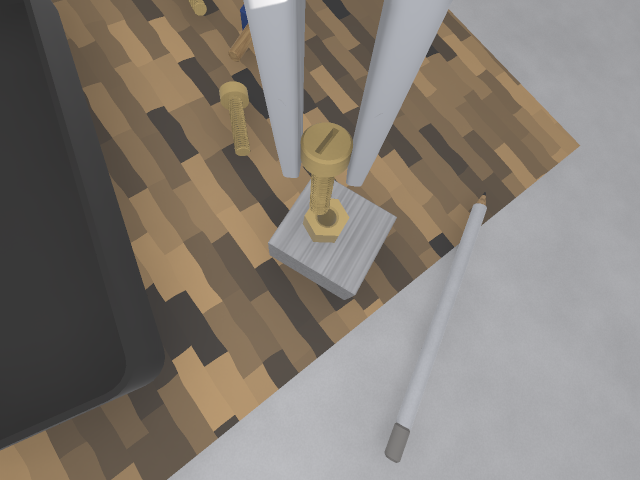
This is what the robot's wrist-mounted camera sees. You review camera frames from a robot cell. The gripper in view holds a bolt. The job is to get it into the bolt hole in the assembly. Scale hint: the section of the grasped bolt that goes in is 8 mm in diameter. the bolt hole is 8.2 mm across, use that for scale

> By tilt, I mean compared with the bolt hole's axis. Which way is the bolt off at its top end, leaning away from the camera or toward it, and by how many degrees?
Away from the camera, 5°
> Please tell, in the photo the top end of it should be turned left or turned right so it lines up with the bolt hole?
right
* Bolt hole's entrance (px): [327, 216]
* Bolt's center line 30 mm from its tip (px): [325, 159]
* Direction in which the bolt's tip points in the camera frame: [-0.06, 0.39, 0.92]
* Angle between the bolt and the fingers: 0°
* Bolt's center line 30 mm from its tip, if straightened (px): [331, 170]
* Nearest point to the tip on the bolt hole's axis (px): [329, 211]
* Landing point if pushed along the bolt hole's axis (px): [317, 212]
